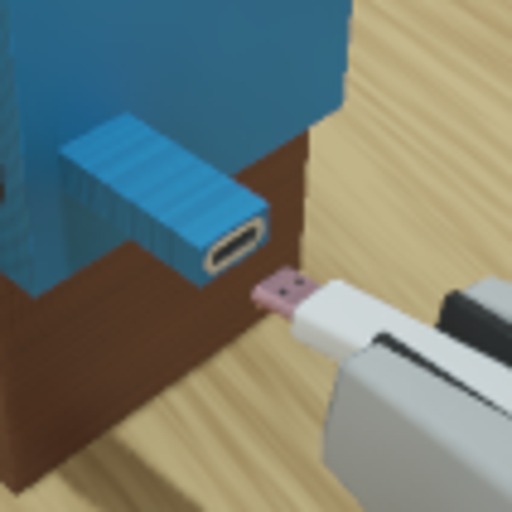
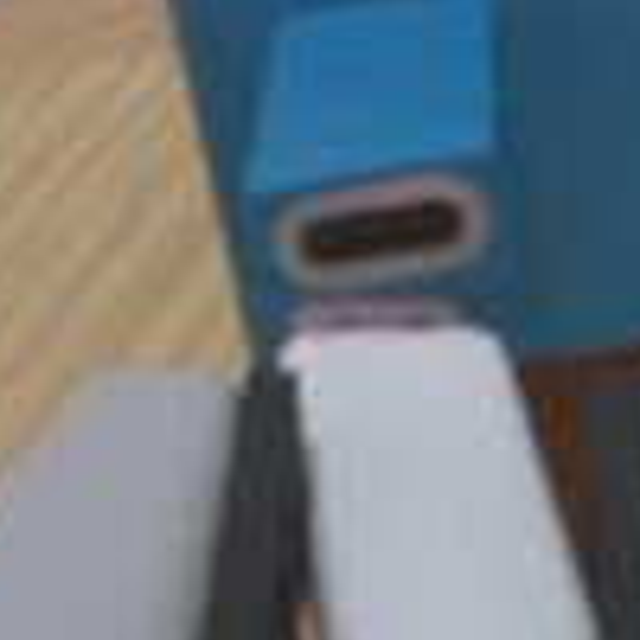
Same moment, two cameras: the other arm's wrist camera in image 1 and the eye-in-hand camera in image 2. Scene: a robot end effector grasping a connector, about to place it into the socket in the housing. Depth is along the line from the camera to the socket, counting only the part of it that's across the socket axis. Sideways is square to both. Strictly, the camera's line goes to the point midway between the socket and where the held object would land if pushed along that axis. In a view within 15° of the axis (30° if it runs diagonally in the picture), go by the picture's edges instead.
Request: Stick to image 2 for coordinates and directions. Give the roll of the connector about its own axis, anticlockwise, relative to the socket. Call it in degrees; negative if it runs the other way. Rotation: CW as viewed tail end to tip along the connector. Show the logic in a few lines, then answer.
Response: Across its tip, its midline runs from (292, 325) to (458, 320)
Matched to the socket, that would run from (293, 340) to (457, 305)
So it's rolled about 11° clockwise
So: -11

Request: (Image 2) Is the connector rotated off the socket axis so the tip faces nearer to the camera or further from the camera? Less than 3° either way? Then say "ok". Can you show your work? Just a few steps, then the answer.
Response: Tip at (375, 322)
30 mm back along its center line: (446, 605)
If it were straight, that would be at (353, 620)
The difference has a component of 18.5 px nearer to the camera
At about 21.82 px/mm, that's 18.5 / 21.82 = 0.8 mm
Its tail end leans asin(0.8 / 30) = 2° that way, so its tip points further from the camera
So: ok
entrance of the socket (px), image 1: (234, 245)
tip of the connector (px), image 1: (269, 283)
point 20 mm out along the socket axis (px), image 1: (350, 323)
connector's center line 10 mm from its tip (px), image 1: (333, 317)
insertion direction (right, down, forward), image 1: [-0.74, -0.45, 0.51]
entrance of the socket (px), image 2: (380, 233)
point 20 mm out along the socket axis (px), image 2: (368, 399)
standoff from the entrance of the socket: 6.7 mm
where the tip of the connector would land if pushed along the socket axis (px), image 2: (379, 270)
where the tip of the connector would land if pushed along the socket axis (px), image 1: (232, 258)
